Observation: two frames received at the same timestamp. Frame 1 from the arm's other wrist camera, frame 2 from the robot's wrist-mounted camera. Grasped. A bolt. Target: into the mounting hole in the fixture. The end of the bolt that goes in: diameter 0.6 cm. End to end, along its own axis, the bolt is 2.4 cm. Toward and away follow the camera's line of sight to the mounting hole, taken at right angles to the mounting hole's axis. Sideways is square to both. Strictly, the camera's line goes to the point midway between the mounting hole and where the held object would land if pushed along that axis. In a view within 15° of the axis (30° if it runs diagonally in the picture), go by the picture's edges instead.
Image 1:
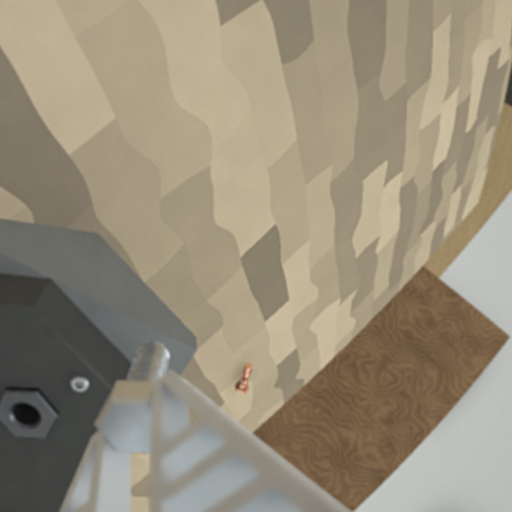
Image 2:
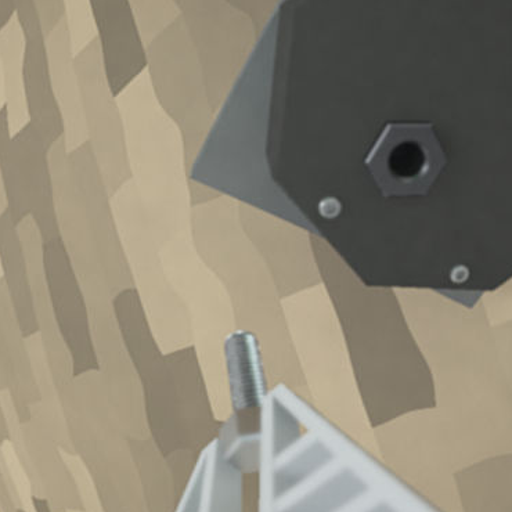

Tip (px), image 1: (152, 355)
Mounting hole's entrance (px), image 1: (25, 416)
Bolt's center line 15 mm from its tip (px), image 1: (140, 397)
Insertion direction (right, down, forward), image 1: [0.06, -0.38, 0.92]
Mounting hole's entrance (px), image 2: (408, 161)
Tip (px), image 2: (240, 342)
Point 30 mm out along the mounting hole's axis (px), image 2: (479, 235)
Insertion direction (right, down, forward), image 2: [-0.07, -0.54, 0.84]
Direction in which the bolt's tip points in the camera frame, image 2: [-0.15, -0.61, 0.78]
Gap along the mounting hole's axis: 15 mm
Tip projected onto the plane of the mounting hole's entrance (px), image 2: (237, 296)
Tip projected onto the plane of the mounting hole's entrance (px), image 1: (157, 318)
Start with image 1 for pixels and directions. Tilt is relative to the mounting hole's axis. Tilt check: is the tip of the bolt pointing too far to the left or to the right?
right
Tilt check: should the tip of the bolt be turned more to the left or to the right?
left
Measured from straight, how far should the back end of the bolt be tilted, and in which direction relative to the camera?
3.9°, away from the camera
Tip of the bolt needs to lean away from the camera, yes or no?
No
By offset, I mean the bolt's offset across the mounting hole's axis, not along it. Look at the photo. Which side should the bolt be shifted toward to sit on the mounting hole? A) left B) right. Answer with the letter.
A
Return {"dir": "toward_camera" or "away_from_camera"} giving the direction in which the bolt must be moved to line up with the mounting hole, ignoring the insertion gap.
{"dir": "away_from_camera"}
